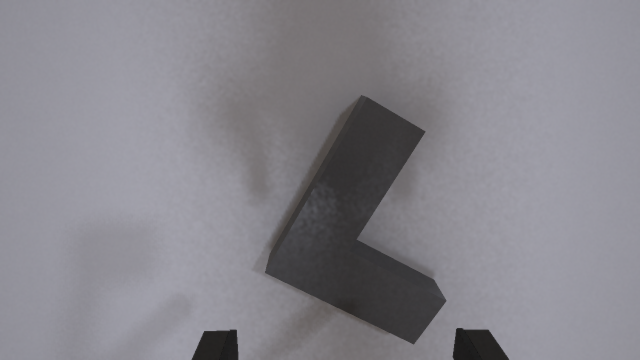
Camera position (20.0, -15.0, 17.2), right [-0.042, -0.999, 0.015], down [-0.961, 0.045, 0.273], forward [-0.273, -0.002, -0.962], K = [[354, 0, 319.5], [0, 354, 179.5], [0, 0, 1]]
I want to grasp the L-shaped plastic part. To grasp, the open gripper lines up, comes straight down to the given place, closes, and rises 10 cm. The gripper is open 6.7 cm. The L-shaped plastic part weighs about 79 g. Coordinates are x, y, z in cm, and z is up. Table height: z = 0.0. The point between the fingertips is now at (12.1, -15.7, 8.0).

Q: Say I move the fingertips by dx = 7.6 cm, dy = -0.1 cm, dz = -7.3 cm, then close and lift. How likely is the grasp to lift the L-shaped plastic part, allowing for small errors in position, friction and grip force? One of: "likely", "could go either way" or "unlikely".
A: unlikely

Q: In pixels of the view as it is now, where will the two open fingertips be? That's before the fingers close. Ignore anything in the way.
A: (256, 85) and (405, 86)

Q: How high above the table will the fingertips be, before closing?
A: 0.7 cm

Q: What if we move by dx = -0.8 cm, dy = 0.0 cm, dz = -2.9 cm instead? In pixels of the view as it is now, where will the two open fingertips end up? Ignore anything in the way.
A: (255, 307) and (424, 306)

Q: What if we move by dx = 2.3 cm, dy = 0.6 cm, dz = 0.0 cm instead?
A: (209, 277) and (438, 277)

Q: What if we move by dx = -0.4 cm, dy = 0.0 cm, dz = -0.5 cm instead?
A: (242, 342) and (447, 341)

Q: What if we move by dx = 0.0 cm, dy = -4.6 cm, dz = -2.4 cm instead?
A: (375, 292) and (552, 291)

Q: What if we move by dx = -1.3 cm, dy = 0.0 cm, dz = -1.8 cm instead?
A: (252, 338) and (433, 337)

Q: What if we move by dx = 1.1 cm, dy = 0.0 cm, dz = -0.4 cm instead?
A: (236, 303) and (451, 303)

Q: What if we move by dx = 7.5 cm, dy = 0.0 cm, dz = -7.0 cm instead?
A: (253, 88) and (404, 89)
